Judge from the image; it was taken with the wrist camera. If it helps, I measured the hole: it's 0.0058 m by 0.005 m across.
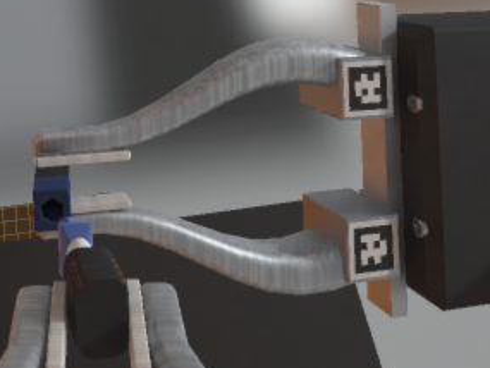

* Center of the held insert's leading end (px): (67, 227)
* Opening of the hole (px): (52, 210)
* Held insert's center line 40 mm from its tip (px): (95, 298)
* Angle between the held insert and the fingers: 11 degrees
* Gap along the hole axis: 13 mm
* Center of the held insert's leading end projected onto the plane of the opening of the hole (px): (66, 206)
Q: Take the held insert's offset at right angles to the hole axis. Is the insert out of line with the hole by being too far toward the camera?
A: Yes
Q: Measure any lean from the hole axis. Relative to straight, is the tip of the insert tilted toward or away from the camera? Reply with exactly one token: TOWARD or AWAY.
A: AWAY
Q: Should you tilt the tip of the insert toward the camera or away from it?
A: toward
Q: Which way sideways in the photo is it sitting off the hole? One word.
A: right
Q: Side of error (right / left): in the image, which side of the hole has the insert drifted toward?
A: Right
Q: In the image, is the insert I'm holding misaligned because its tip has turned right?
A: No
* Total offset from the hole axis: 4 mm
